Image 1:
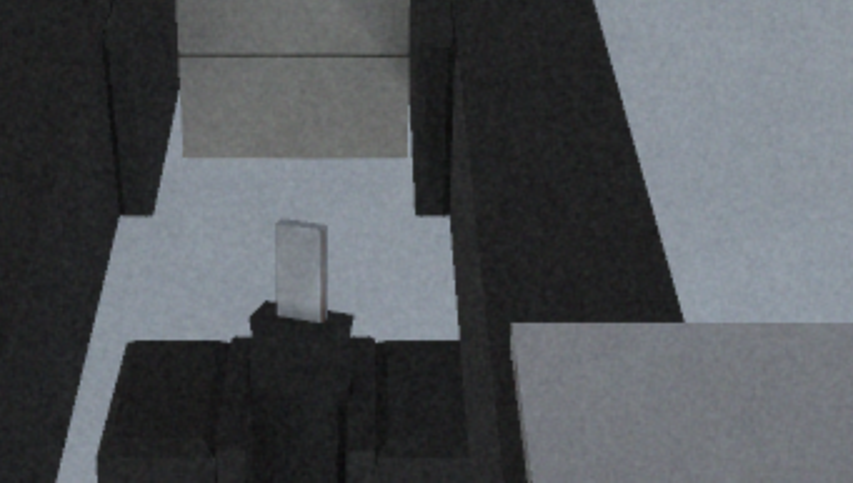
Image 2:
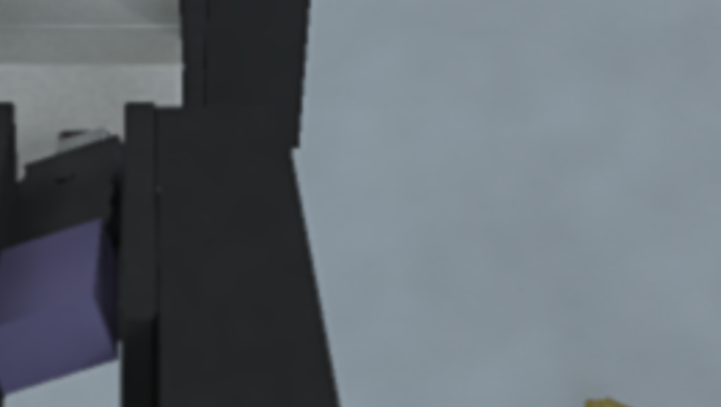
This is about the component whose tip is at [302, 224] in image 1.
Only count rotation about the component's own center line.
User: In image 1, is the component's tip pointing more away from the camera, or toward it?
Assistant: toward
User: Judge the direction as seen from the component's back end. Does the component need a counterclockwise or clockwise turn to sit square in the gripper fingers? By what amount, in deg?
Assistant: 19.0 degrees clockwise
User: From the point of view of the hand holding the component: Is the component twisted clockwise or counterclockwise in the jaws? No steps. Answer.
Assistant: counterclockwise
